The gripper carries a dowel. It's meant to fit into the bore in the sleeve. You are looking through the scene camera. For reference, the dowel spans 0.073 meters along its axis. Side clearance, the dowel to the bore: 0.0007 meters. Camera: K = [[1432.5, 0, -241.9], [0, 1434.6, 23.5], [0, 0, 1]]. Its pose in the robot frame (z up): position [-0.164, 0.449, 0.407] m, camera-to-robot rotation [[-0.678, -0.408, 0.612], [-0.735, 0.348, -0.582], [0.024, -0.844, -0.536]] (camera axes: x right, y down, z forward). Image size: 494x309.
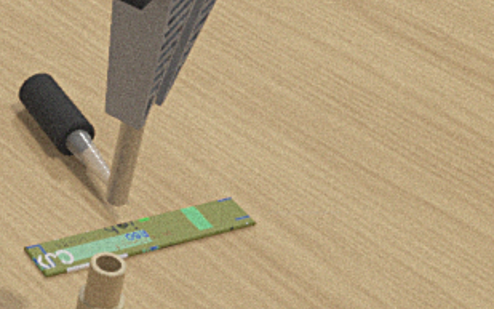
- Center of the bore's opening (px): (108, 263)
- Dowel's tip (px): (116, 197)
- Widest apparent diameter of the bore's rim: 27 px
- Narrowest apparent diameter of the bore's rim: 17 px
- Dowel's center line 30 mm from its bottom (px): (128, 142)
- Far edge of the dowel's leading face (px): (118, 189)
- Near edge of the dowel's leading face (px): (114, 205)
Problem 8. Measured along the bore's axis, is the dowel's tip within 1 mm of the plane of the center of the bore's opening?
No
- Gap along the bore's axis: 31.9 mm
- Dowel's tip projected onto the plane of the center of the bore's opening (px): (103, 263)
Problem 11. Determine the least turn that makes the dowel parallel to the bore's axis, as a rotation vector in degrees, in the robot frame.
[10, 6, 0]
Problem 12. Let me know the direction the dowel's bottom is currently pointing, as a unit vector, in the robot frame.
[0.11, -0.17, -0.98]
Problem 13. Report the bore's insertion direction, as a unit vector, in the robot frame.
[0.00, 0.00, -1.00]
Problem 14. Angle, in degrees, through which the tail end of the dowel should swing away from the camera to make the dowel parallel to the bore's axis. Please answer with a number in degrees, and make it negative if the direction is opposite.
+12
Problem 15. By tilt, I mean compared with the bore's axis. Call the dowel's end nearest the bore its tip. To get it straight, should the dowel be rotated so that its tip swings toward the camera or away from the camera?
Toward the camera
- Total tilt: 12°
